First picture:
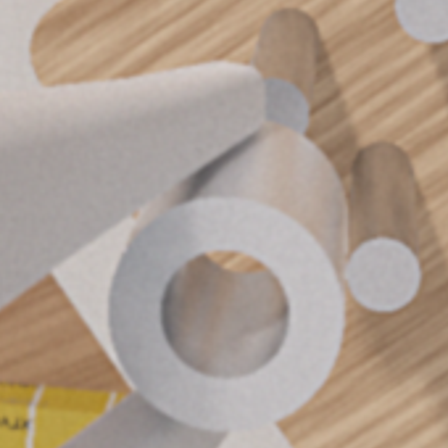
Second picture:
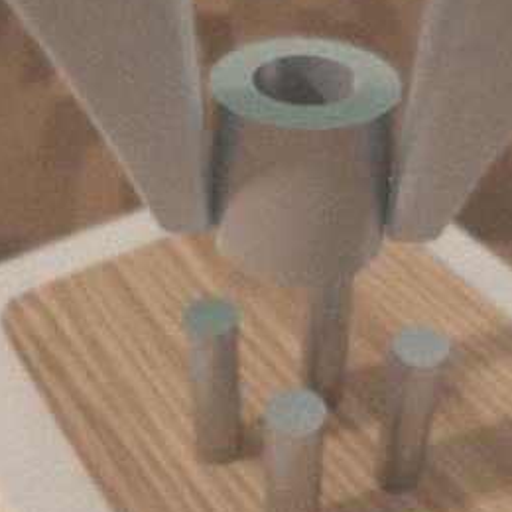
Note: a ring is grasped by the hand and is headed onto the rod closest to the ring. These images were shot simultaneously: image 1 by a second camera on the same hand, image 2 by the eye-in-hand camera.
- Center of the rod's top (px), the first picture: (272, 114)
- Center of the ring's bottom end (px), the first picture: (247, 217)
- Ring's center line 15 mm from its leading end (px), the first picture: (230, 290)
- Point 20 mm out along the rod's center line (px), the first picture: (257, 178)
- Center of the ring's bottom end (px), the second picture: (298, 231)
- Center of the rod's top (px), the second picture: (295, 411)
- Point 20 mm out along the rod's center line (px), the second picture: (299, 304)
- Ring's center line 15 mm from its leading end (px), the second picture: (303, 114)
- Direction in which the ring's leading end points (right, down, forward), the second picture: [-0.05, 0.77, 0.64]
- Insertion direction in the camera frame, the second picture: [-0.05, 0.77, 0.64]
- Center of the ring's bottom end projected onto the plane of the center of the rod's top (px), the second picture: (292, 411)
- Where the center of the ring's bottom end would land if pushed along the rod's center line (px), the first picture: (272, 110)
